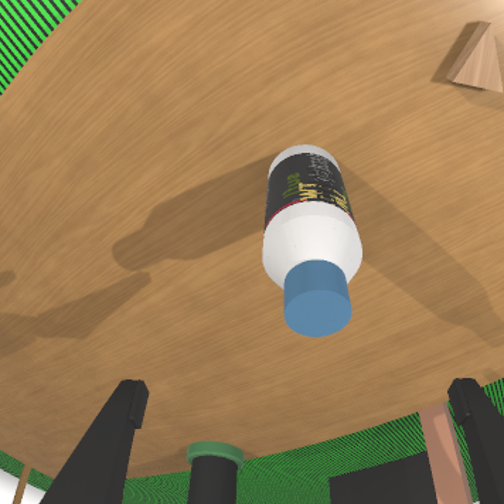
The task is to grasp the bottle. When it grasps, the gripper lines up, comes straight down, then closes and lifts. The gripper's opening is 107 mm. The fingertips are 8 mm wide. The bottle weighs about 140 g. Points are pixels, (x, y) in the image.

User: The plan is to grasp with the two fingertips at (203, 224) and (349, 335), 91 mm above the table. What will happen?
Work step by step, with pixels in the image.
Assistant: Way in: clear.
The fingers overlap it by 10 mm from their tips.
They meet a corner or a slope.
That's too steep for friction to hold.
Answer: It slips out as the fingers close.
